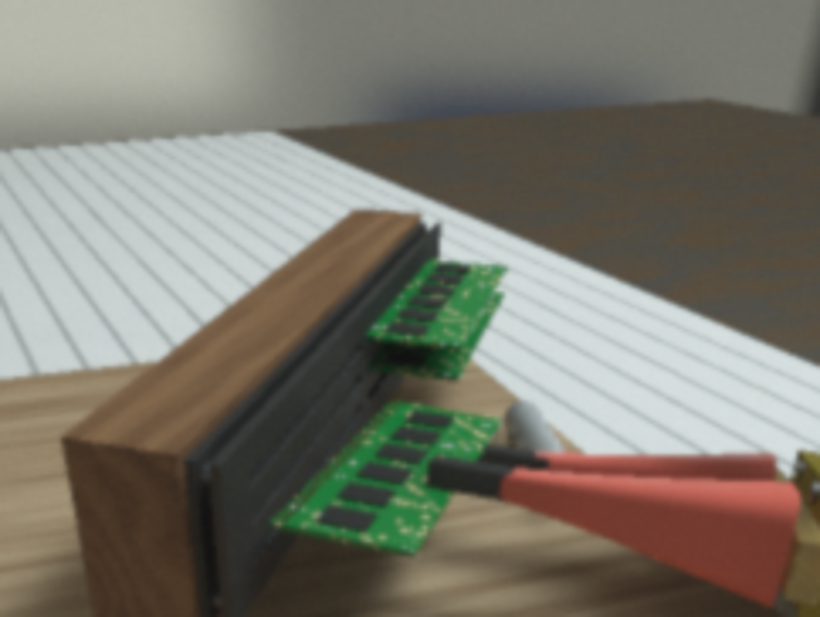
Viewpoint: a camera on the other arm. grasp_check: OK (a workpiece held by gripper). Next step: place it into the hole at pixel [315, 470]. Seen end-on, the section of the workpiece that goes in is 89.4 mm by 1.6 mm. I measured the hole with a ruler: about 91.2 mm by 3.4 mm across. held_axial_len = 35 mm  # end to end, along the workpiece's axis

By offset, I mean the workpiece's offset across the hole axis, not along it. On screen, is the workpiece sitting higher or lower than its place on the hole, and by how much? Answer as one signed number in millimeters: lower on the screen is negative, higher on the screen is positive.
+5.2 mm
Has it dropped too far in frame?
No
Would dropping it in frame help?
Yes
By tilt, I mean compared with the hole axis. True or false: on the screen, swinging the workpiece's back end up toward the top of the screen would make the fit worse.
False
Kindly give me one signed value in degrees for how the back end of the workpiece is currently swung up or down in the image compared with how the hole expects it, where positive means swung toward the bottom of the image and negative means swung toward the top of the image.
+2°
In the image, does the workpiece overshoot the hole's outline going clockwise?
Yes.
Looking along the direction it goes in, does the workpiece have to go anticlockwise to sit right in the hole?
Yes
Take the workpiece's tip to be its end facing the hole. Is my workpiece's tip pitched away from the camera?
Yes.
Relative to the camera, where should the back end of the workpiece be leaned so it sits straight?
Away from the camera
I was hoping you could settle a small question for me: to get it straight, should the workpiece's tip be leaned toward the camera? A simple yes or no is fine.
Yes
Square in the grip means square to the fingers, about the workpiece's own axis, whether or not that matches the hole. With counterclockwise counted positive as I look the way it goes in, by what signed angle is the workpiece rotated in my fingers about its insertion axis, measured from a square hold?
14°
